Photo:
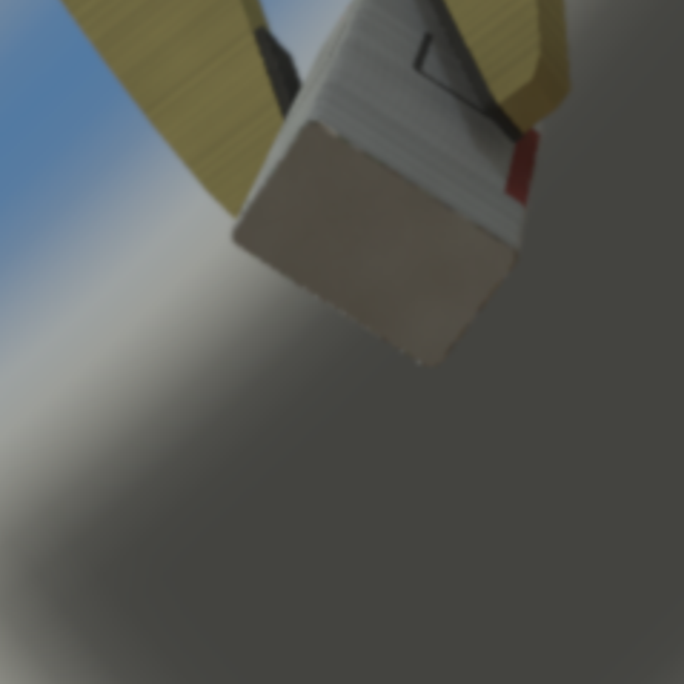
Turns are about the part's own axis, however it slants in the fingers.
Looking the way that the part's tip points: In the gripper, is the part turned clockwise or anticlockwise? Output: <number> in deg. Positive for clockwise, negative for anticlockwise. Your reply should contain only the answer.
20
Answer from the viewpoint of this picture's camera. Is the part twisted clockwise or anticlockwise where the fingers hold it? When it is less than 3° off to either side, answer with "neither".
Anticlockwise
